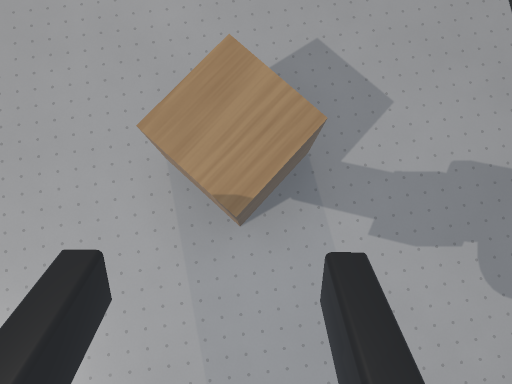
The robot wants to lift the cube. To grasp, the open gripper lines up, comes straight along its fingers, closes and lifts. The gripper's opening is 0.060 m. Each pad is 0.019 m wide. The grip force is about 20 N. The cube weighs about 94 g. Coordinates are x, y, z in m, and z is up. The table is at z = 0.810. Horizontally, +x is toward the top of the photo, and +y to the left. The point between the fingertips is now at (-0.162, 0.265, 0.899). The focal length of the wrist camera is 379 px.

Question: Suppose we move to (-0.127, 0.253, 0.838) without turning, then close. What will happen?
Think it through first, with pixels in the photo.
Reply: Open fingertips: (190, 189) and (322, 190)
Their height above the table: 0.028 m
Way in: a finger hits the cube at (187, 174).
Answer: A finger hits the cube on the way in.

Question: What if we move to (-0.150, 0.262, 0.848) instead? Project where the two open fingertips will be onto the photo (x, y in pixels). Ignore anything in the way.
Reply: (163, 238) and (306, 240)

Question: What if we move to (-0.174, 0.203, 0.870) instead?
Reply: (313, 305) and (482, 306)

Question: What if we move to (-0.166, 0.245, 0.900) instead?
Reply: (180, 289) and (396, 291)

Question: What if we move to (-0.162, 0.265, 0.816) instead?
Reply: (171, 264) and (291, 265)

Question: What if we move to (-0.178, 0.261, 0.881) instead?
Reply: (139, 321) and (325, 323)

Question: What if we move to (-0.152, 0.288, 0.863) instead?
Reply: (86, 242) and (244, 243)
